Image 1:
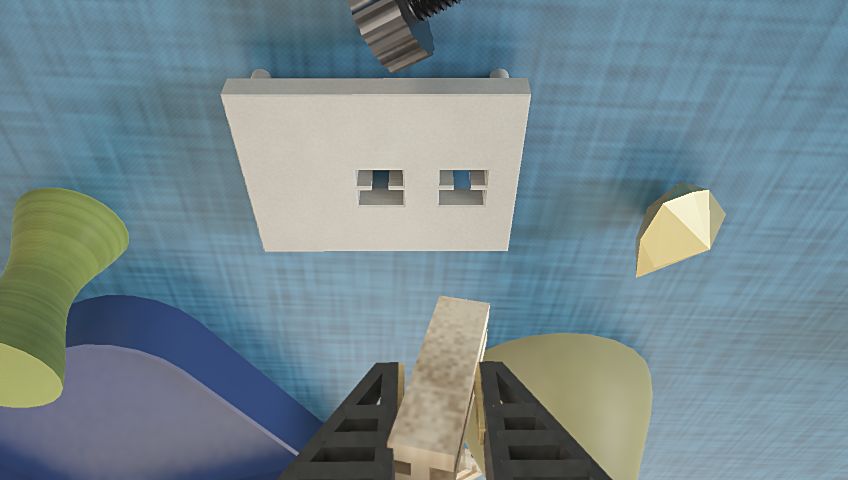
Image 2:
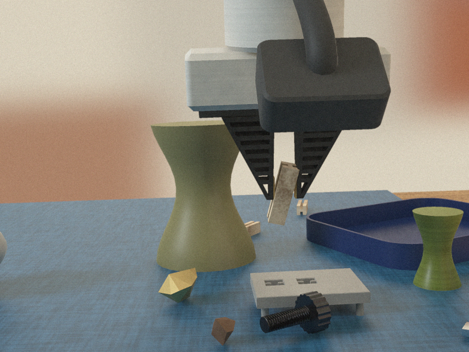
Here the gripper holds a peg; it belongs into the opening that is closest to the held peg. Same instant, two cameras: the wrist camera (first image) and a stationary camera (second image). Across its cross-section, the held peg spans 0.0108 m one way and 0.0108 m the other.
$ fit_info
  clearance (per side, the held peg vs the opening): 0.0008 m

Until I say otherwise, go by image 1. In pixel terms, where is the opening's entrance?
[462, 189]
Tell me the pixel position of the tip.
[463, 319]
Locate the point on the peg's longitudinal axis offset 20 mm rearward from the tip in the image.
[444, 383]
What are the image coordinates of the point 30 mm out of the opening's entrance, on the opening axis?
[468, 274]
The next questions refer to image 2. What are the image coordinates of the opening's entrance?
[274, 282]
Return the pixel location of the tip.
[275, 220]
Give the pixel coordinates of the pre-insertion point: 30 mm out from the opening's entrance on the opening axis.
[273, 238]
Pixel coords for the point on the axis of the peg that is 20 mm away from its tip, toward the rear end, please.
[282, 193]
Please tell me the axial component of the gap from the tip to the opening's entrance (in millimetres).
42.4
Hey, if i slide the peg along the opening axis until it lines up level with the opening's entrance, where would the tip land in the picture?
[277, 282]
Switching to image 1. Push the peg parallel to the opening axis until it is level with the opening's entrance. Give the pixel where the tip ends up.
[455, 190]
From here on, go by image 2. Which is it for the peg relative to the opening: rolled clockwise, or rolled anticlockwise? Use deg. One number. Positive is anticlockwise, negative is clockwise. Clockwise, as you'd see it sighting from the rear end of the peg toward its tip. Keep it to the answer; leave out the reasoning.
+1
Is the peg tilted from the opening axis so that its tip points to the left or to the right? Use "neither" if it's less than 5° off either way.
left
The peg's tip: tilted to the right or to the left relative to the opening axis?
left
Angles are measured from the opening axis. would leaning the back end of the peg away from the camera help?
yes
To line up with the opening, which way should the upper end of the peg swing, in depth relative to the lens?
Away from the lens
